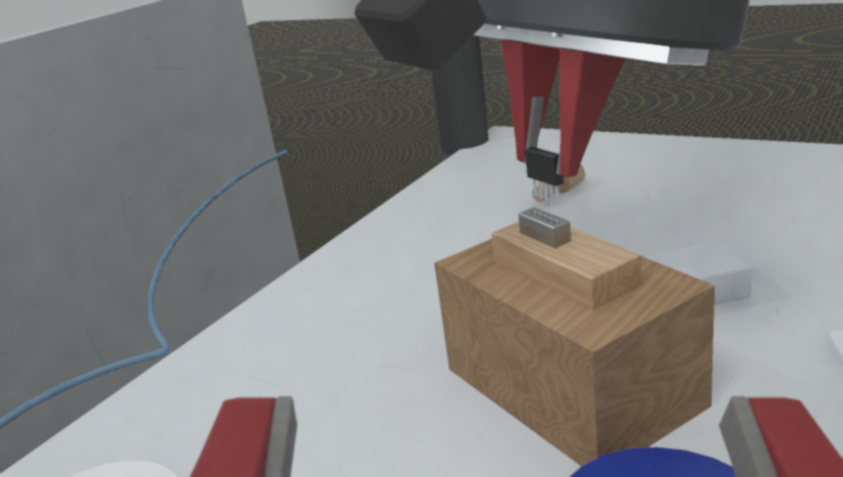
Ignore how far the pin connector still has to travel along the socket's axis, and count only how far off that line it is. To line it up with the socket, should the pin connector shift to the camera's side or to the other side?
the camera's side

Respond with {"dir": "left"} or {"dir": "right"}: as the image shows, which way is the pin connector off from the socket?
{"dir": "right"}

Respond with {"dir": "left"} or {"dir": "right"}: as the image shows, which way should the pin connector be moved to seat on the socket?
{"dir": "left"}
